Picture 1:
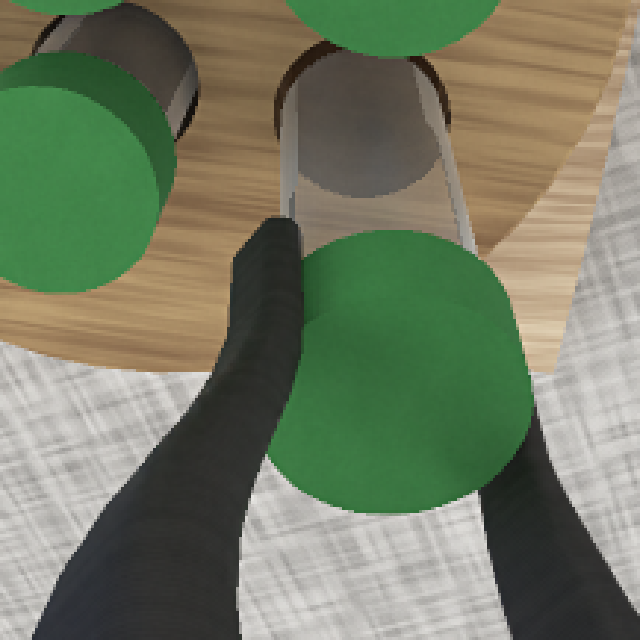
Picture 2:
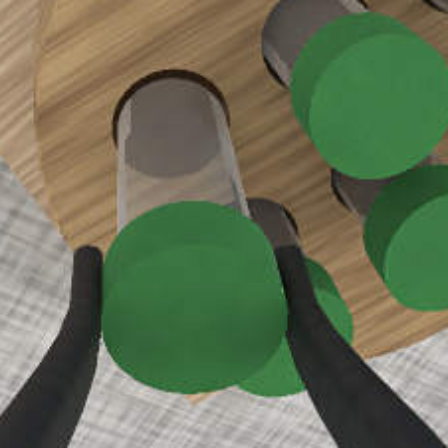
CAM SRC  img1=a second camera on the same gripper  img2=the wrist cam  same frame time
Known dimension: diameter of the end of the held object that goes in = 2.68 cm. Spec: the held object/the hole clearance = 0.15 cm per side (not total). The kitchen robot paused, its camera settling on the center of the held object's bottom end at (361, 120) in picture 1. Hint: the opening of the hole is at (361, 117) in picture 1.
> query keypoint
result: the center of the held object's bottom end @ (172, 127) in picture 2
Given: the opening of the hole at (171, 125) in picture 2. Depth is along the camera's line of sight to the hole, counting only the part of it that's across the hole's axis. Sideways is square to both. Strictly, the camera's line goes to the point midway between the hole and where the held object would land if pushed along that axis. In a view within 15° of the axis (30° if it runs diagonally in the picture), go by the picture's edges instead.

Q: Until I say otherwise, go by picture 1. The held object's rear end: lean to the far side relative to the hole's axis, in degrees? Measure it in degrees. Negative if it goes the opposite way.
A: +2
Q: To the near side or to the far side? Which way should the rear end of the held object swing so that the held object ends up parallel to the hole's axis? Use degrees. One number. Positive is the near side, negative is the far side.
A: +2
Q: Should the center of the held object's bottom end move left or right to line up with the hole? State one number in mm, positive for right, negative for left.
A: 0.0
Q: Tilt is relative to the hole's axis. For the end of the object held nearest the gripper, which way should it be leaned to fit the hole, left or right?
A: left
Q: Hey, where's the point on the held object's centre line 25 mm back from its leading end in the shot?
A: (370, 191)
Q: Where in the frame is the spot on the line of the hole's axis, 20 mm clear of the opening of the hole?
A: (356, 166)
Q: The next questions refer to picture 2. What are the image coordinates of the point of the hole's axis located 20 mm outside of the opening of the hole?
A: (185, 161)
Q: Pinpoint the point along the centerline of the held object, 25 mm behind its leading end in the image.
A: (177, 175)
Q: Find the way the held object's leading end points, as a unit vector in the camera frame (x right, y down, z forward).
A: [0.00, -0.51, 0.86]
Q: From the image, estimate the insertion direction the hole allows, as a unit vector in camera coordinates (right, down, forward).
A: [-0.11, -0.49, 0.87]
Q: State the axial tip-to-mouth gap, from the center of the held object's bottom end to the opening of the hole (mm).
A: 1.4
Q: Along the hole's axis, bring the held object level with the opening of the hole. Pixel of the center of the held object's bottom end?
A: (171, 125)
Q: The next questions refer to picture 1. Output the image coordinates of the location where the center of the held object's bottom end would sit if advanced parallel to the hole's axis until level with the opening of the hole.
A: (361, 117)
